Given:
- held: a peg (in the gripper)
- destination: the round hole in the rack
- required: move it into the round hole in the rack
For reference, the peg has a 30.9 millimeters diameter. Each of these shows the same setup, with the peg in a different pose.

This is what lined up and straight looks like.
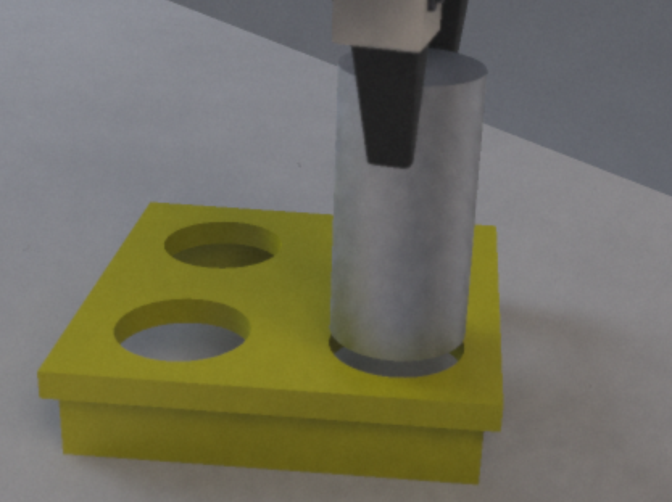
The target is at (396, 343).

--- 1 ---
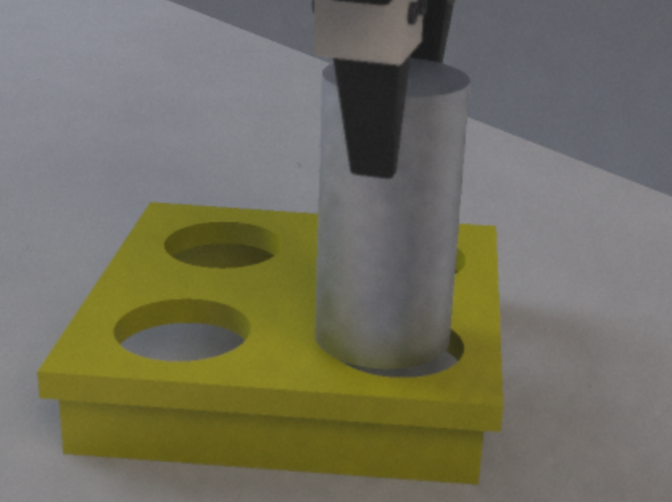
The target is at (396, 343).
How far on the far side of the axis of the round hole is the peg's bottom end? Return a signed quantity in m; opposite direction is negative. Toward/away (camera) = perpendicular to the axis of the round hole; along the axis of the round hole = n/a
+0.0009

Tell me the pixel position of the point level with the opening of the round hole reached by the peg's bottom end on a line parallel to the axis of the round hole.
(382, 341)

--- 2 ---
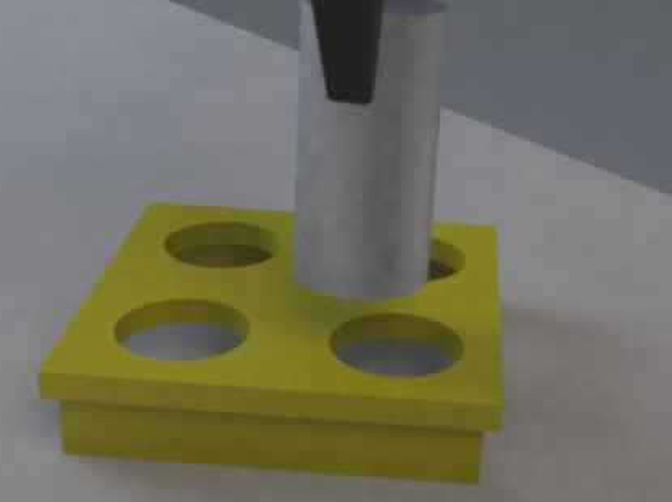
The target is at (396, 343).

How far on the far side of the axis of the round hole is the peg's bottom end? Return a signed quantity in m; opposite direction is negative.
+0.0053

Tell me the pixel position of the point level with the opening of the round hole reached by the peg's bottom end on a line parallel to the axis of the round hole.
(357, 331)

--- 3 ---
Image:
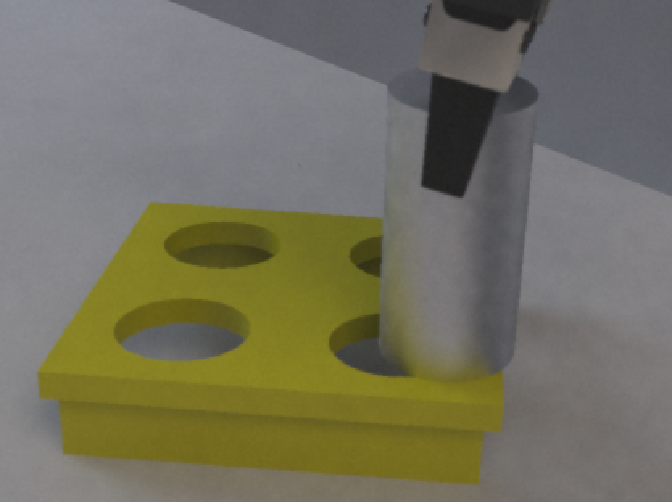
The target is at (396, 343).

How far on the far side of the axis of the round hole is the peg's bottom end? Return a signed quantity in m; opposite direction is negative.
-0.0011

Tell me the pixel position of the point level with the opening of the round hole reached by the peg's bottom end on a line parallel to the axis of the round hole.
(446, 349)

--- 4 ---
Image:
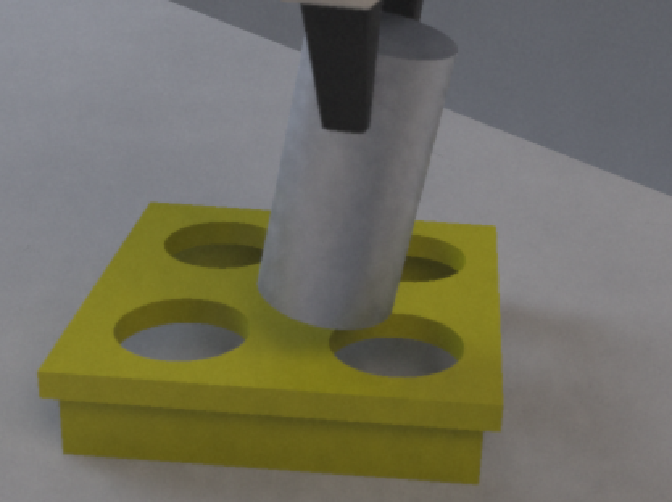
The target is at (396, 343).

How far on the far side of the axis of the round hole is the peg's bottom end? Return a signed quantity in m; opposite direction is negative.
-0.0004

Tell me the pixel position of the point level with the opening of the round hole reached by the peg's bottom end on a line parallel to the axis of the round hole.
(324, 341)

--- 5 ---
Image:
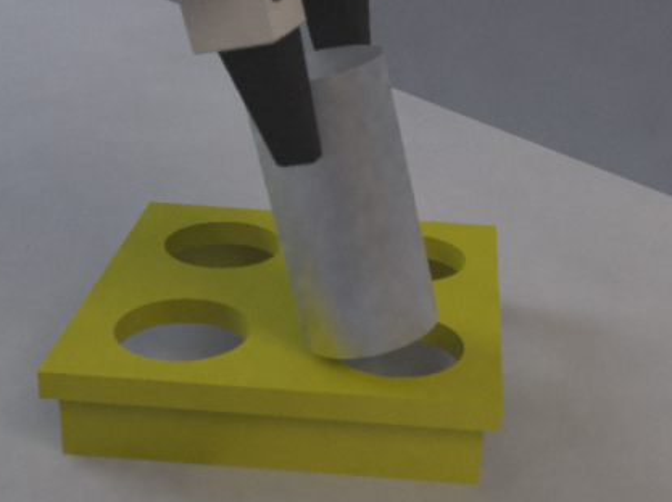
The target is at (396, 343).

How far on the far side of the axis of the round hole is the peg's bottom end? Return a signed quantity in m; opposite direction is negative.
-0.0003

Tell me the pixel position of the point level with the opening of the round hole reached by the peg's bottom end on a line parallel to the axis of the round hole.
(371, 343)

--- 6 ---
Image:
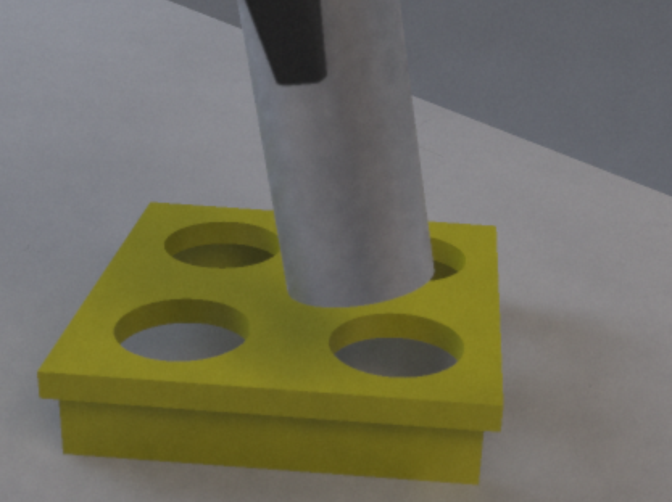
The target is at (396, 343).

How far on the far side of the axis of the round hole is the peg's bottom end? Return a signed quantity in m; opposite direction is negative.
-0.0160

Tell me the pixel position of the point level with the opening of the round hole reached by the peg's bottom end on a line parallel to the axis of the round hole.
(356, 376)

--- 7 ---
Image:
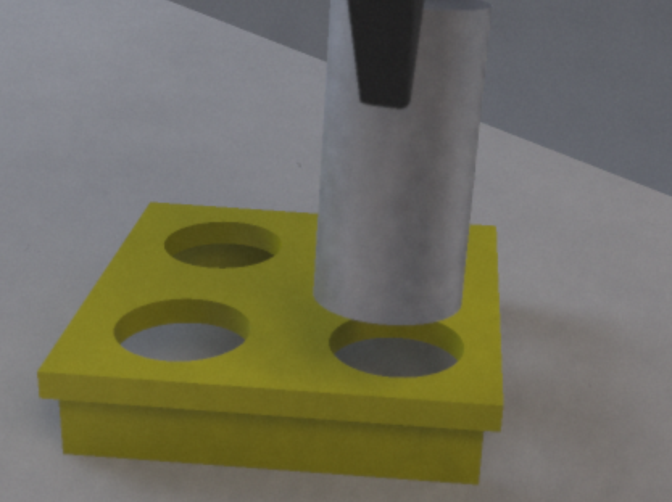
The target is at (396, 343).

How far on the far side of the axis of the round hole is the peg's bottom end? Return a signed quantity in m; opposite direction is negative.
-0.0185

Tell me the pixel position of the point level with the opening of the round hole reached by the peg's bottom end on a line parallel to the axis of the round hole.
(383, 383)
